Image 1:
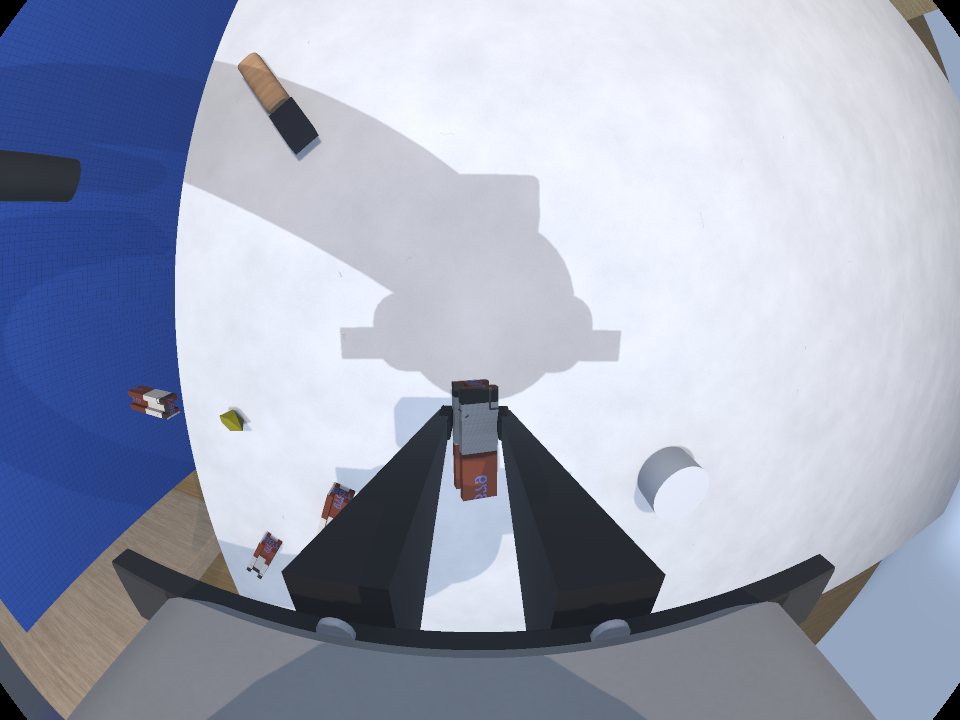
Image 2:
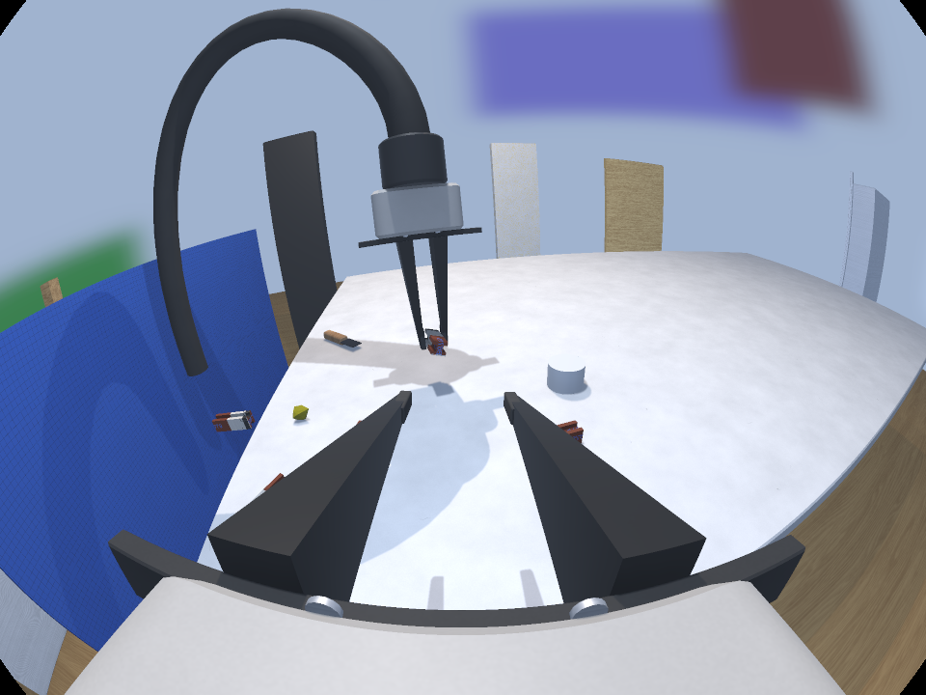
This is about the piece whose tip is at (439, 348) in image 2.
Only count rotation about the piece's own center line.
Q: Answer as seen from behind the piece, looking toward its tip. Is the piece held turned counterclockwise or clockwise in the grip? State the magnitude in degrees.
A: counterclockwise, 18°
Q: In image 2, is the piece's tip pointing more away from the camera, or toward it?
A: toward
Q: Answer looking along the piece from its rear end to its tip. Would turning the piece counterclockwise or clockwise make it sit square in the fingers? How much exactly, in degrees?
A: clockwise, 18°
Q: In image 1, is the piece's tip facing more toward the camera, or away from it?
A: away
